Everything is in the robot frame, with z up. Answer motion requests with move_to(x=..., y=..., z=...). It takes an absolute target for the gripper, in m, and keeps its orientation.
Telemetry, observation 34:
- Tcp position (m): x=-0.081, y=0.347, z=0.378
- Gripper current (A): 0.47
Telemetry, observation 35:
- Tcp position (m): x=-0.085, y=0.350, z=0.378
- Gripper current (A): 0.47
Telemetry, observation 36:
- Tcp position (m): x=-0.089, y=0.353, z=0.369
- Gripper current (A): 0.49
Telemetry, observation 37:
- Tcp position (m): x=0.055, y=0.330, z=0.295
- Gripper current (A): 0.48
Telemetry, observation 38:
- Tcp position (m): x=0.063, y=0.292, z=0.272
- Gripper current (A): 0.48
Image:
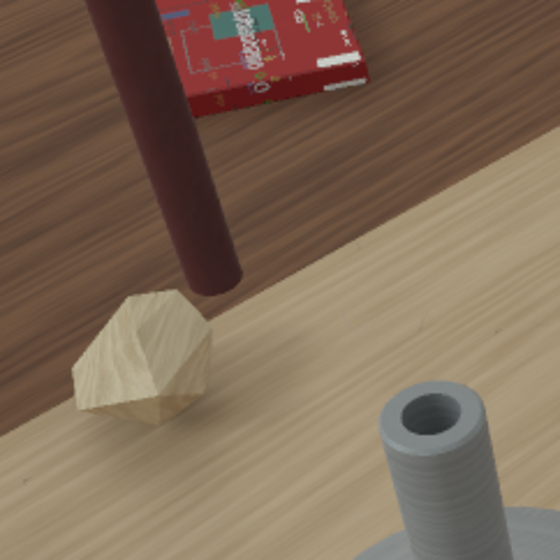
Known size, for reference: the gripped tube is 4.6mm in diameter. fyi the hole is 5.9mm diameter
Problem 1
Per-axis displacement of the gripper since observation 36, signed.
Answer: x=0.152, y=-0.061, z=-0.097

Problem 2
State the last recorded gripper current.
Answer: 0.48 A

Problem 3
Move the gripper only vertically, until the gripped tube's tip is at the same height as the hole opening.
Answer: move_to(x=0.063, y=0.292, z=0.250)
